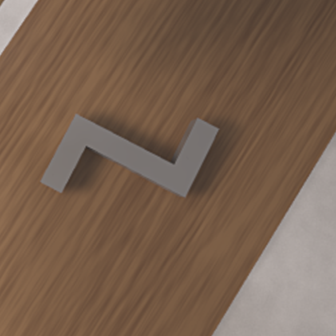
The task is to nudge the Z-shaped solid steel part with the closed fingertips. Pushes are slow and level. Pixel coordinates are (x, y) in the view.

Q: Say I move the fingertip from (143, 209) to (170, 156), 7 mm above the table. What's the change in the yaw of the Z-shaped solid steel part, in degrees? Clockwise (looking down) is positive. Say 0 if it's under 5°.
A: -28
